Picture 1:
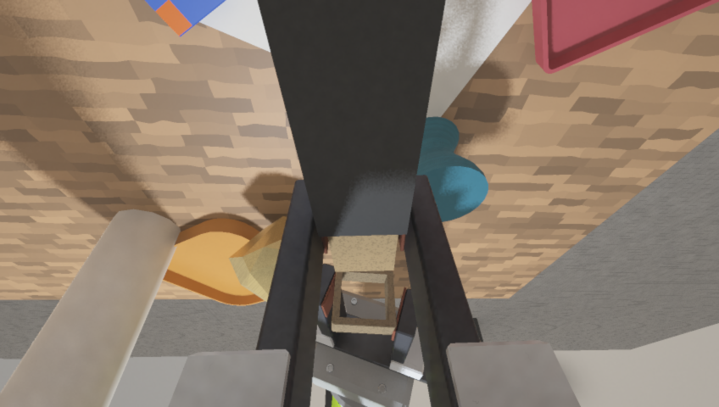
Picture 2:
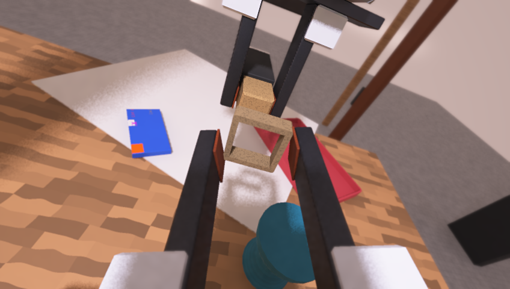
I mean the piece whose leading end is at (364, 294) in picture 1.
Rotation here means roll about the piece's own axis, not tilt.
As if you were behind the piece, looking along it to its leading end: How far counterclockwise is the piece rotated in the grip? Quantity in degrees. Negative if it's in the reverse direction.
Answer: -18

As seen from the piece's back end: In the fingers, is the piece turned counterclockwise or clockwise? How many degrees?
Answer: clockwise, 18°

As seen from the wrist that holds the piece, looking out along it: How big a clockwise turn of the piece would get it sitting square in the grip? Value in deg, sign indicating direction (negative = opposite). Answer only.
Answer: -18

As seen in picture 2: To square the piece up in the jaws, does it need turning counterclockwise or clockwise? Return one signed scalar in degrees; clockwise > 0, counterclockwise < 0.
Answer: -18
